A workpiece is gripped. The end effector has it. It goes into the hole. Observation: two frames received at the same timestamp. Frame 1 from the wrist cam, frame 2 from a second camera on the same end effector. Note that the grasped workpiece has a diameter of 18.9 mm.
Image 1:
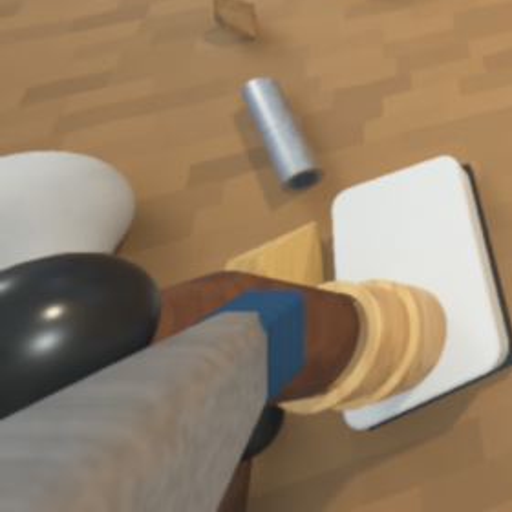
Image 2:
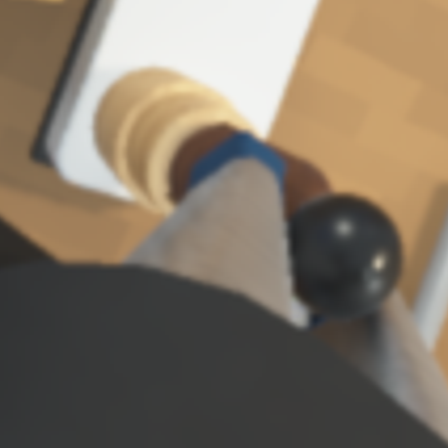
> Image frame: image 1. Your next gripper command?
It's lined up and straight, so guide it straight in.
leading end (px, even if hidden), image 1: [314, 342]
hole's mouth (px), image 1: [322, 342]
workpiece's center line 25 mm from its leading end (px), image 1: [226, 341]
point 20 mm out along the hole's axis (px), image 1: [259, 346]
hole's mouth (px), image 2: [210, 170]
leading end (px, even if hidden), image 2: [216, 174]
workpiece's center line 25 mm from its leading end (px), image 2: [267, 207]
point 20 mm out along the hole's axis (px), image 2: [246, 198]
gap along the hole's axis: 3.3 mm
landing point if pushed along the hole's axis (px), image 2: [210, 169]
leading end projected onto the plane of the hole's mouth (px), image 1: [322, 341]
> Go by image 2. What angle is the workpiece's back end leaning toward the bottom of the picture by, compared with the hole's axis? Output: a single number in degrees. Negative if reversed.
-1
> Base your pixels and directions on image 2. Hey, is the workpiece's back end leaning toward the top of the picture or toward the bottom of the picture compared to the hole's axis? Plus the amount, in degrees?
1° up
